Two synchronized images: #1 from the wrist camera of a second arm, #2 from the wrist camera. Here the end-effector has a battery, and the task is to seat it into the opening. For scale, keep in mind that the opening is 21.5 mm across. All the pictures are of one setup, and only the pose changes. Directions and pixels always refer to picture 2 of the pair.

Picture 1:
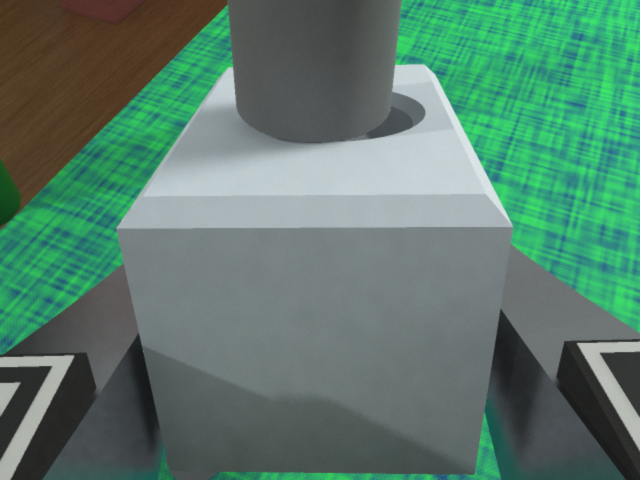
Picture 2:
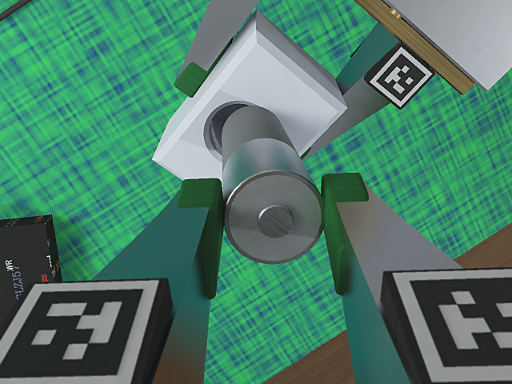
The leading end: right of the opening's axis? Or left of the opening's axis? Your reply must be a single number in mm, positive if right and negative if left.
4.5

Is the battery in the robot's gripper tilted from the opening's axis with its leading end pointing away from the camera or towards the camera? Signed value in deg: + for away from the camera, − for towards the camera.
10

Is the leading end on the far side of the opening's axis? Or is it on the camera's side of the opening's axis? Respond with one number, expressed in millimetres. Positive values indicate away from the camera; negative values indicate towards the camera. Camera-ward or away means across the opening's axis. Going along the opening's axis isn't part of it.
-0.8

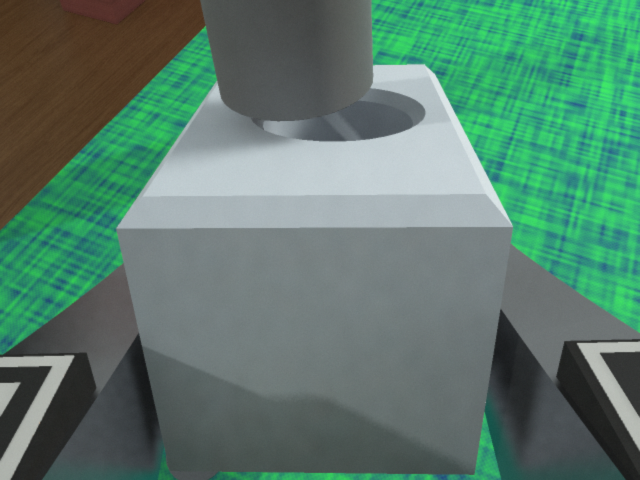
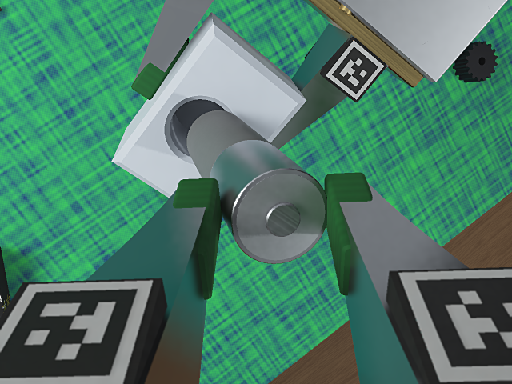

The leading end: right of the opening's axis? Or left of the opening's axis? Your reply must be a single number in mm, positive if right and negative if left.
5.4

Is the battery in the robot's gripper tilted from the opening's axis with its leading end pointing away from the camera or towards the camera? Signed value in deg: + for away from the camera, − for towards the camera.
7

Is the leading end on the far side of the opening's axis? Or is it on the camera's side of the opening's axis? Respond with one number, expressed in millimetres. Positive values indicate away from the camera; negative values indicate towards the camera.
2.1

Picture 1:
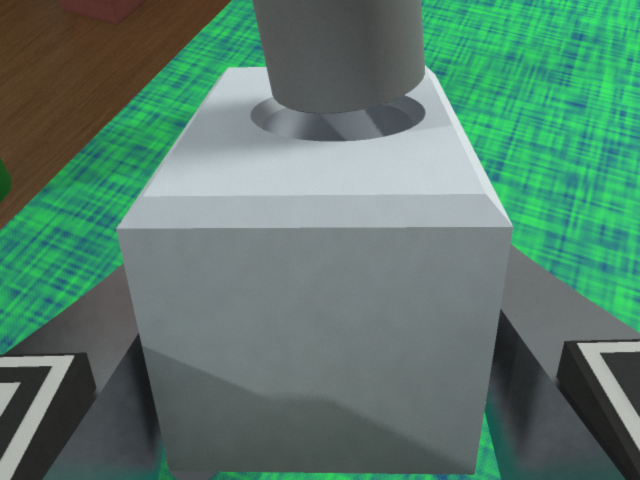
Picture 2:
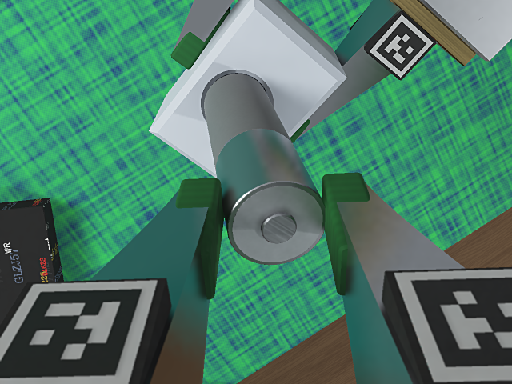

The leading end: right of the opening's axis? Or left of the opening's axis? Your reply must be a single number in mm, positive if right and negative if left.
-0.5

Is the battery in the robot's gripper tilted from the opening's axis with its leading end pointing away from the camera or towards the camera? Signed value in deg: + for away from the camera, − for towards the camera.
2

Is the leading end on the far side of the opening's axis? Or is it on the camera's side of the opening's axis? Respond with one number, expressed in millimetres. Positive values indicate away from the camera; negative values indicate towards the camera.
-1.9

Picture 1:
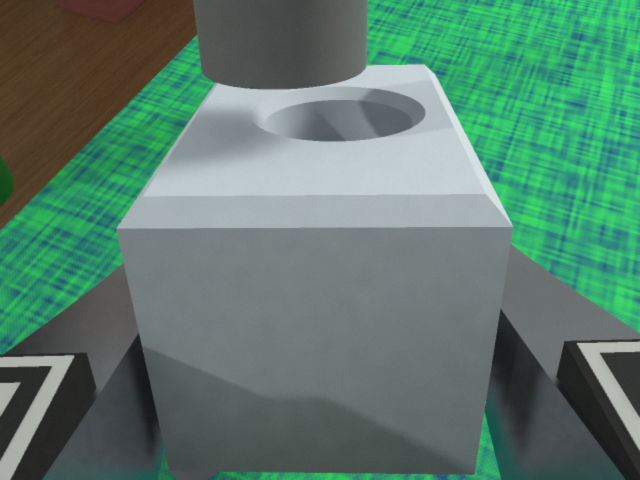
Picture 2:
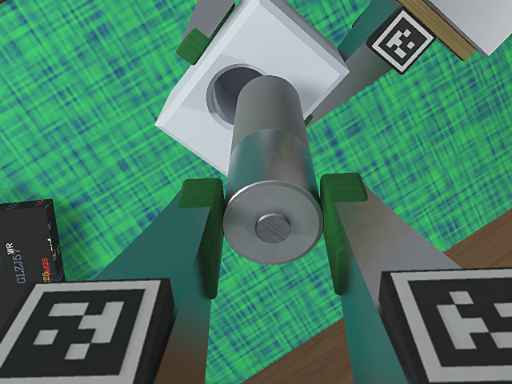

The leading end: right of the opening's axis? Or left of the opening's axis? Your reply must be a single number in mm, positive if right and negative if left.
9.0

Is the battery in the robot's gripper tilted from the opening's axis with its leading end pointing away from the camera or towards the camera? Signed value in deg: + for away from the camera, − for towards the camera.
0

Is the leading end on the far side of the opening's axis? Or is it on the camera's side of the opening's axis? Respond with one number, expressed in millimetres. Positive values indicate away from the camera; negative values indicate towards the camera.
-0.6
